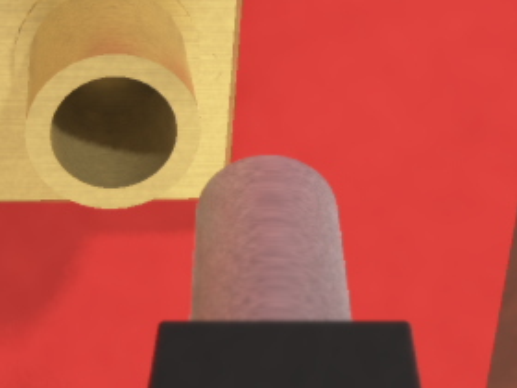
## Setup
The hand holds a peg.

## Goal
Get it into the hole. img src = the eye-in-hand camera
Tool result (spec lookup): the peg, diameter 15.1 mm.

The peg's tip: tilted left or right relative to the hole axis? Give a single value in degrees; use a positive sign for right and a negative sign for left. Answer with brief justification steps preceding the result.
Tip at (266, 216)
10 mm back along its center line: (268, 272)
If it were straight, that would be at (281, 270)
The difference has a component of 13.0 px left
At about 10.11 px/mm, that's 13.0 / 10.11 = 1.3 mm
Its back end leans asin(1.3 / 10) = 7° that way, so its tip points right
Answer: 7
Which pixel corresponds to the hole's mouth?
(114, 133)
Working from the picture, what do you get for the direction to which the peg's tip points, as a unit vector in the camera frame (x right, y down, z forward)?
[-0.03, -0.42, 0.91]
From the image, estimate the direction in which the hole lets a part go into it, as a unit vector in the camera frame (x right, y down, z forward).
[-0.16, -0.39, 0.91]
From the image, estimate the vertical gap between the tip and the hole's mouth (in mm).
22.8 mm
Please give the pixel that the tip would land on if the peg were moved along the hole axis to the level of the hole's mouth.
(239, 117)
